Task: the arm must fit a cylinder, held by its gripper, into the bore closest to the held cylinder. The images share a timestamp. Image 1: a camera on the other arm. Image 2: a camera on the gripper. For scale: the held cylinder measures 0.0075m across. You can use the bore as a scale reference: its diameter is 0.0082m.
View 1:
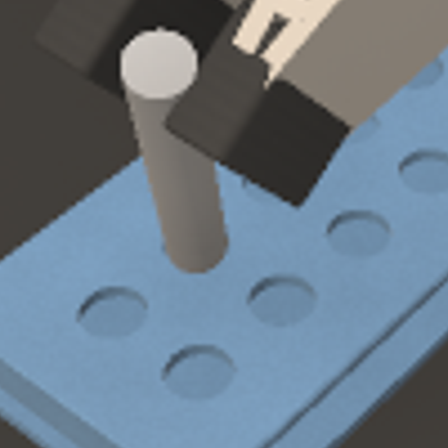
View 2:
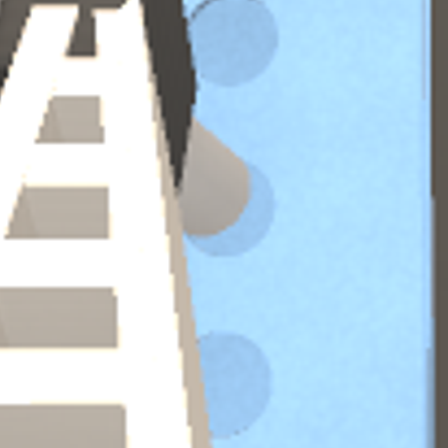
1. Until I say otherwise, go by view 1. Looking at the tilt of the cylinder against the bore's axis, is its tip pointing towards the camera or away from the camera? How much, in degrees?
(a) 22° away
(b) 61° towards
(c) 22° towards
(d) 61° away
a
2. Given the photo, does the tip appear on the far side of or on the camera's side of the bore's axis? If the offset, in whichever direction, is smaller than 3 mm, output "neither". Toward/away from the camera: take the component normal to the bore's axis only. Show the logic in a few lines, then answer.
Tip at (197,244), bore at (197,244)
Gap along the axis ≈ 1.8 mm
Pushed straight in, it lands at (198,254)
Its miss has a component of 10.0 px towards the camera
Scale that way ≈ 5.95 px/mm
Offset = 10.0 / 5.95 = 1.7 mm
Answer: neither
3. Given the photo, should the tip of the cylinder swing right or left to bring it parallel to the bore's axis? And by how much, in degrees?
2° left
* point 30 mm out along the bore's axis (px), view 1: (178,66)
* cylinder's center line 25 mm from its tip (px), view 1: (180,166)
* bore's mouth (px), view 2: (226,207)
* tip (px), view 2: (209,192)
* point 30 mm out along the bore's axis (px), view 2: (160,189)
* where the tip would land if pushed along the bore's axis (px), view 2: (212,193)
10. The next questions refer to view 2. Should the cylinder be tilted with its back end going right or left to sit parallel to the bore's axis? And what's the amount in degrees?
15° right
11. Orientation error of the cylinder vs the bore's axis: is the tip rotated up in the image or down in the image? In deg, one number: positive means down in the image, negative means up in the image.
16
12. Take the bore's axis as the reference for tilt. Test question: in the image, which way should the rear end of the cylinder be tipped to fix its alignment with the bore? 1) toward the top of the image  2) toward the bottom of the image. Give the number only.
2
